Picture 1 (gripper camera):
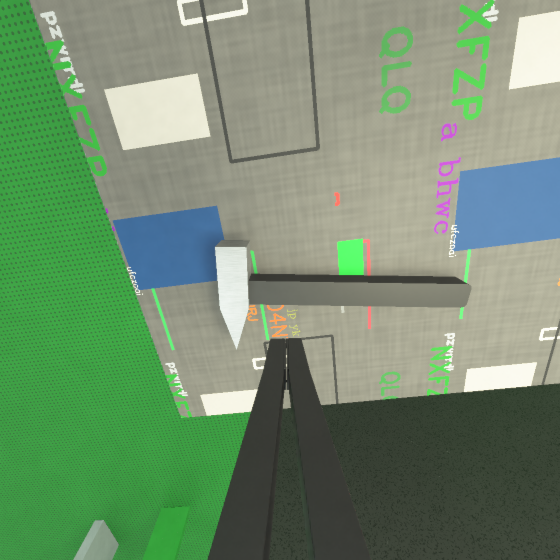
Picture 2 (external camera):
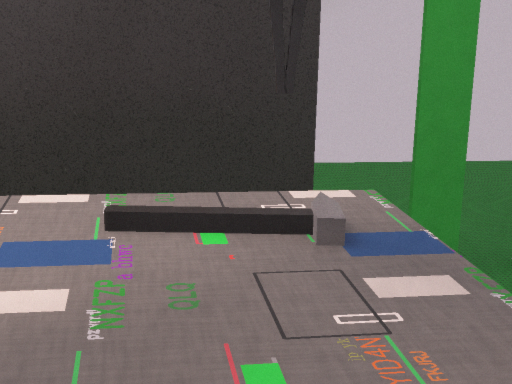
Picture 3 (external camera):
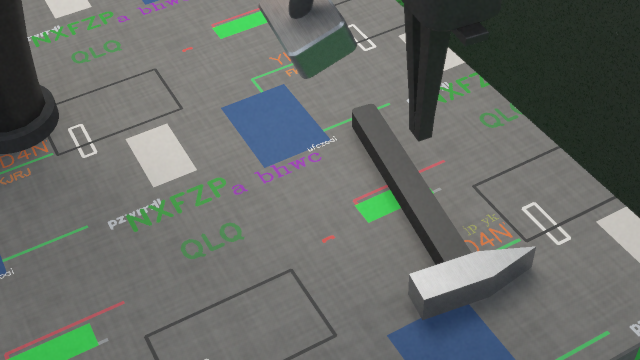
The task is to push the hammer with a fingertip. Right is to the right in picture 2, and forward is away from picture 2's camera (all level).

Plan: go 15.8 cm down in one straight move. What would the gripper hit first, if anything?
The table
